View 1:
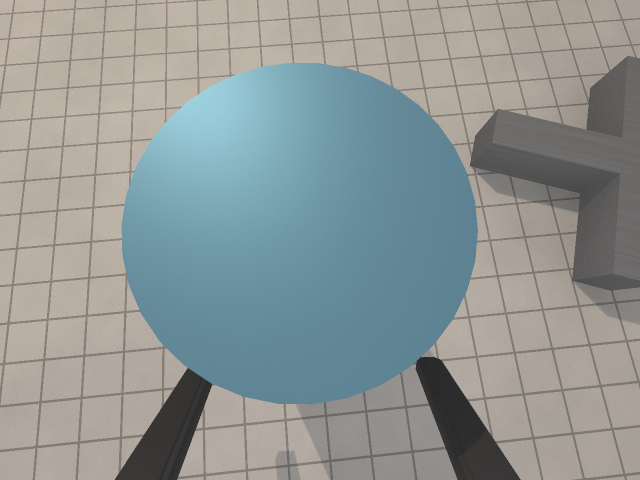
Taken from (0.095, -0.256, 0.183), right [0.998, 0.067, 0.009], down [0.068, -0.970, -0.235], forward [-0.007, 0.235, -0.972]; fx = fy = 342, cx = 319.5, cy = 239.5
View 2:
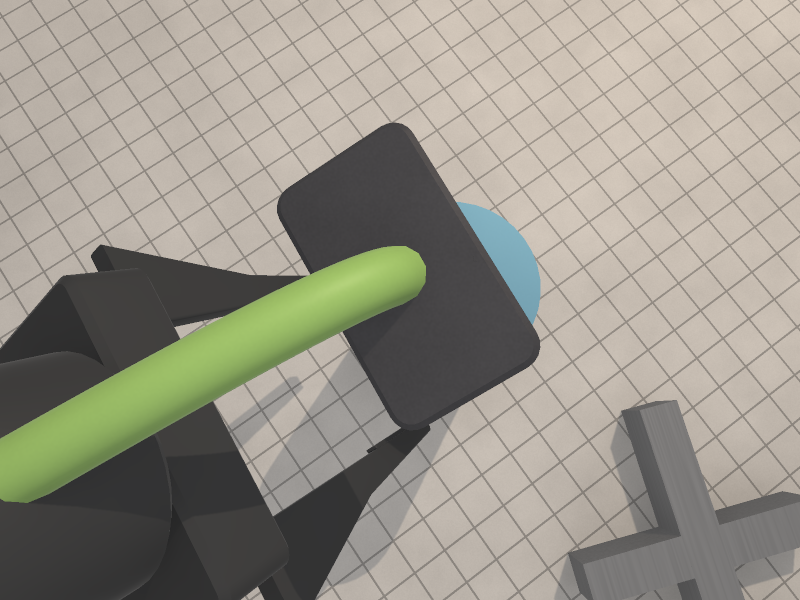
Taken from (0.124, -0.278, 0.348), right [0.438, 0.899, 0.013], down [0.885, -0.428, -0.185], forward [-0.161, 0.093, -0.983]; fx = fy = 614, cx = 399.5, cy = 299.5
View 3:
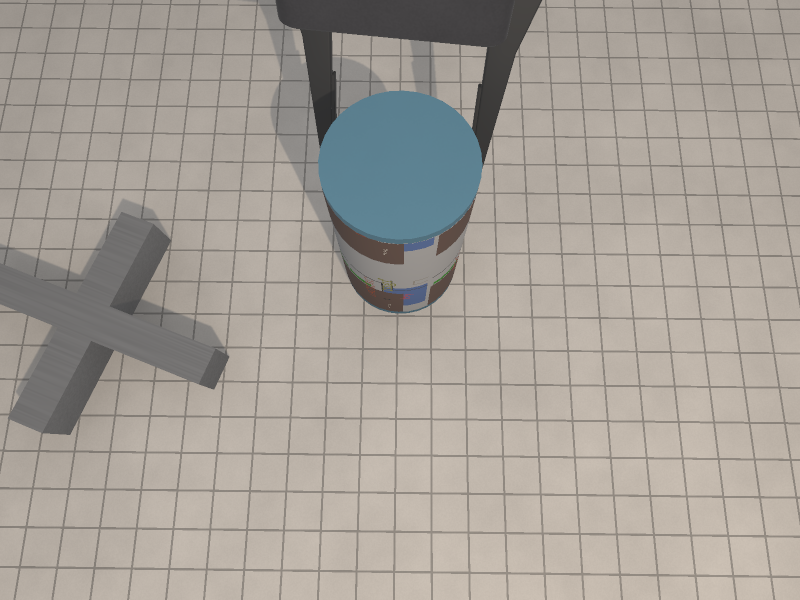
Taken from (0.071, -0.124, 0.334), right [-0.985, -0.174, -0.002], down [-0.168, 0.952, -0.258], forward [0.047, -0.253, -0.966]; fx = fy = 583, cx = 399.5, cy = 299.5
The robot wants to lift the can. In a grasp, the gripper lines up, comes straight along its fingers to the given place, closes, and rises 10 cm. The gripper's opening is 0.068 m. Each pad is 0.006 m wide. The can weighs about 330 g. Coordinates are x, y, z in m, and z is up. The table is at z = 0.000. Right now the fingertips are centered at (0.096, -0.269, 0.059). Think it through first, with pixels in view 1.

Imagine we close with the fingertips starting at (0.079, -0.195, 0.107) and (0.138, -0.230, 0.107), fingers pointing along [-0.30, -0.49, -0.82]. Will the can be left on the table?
Open fingertips: (272, 75) and (505, 221)
Their height above the table: 0.107 m
Way in: clear.
The fingers overlap it by 0.009 m from their tips.
They meet a corner or a slope.
That's too steep for friction to hold.
Answer: Yes
